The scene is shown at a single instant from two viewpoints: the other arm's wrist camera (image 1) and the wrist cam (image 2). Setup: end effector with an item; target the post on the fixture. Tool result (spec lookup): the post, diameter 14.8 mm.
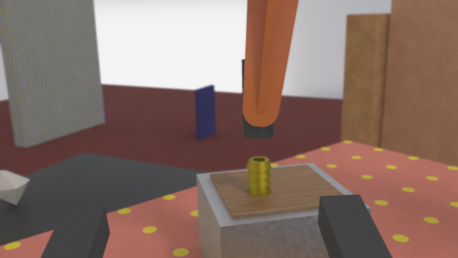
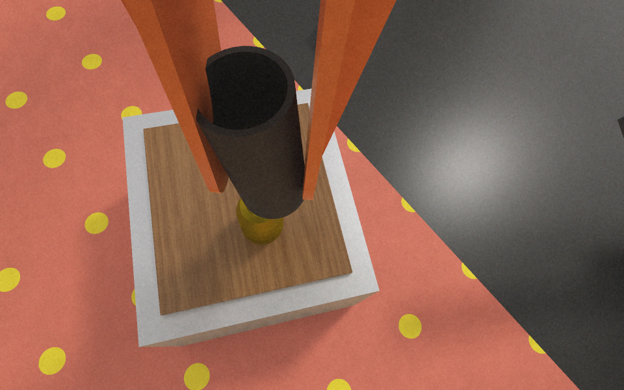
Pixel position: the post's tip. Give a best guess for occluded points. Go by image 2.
[258, 205]
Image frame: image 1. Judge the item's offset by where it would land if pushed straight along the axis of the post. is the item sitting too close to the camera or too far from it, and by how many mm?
too close to the camera, 5.0 mm
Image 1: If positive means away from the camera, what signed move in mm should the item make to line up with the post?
+5.0 mm
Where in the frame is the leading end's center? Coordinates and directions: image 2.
[273, 187]
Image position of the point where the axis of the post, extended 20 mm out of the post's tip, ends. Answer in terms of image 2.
[254, 178]
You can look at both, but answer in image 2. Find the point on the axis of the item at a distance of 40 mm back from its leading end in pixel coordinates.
[244, 99]
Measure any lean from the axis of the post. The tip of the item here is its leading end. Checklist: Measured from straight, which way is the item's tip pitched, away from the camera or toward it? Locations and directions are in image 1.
The tip is pitched 6° toward the camera.
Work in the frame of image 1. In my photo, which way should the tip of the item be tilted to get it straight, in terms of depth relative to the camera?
Away from the camera
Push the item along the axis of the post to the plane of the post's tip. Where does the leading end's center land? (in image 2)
[275, 207]
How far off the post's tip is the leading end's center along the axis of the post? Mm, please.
15.8 mm
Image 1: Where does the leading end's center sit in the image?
[258, 135]
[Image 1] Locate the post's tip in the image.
[258, 159]
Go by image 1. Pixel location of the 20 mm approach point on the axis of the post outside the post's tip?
[258, 126]
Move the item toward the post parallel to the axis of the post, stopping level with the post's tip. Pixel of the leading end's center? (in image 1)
[258, 162]
